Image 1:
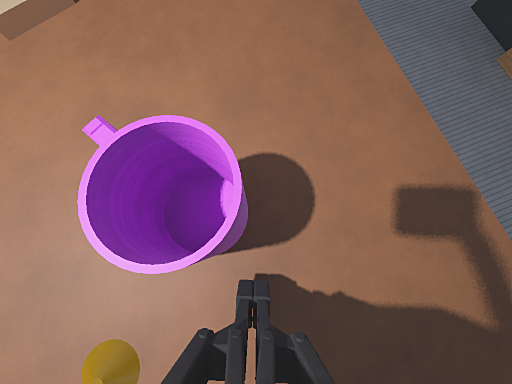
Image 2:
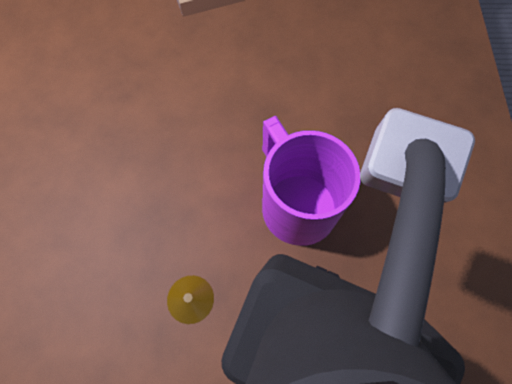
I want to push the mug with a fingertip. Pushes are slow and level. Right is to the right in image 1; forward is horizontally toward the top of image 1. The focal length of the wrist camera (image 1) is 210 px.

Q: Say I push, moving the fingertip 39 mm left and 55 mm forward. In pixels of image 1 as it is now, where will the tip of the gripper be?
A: [202, 216]

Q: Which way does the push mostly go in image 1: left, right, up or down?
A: up

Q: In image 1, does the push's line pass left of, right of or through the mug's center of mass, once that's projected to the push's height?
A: Through it

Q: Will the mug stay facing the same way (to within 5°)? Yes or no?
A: Yes

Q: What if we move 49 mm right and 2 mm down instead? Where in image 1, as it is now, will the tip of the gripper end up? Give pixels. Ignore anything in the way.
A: [321, 293]

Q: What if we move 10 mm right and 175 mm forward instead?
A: [265, 81]

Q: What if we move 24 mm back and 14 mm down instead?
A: [253, 324]

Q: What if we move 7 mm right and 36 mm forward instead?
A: [262, 241]
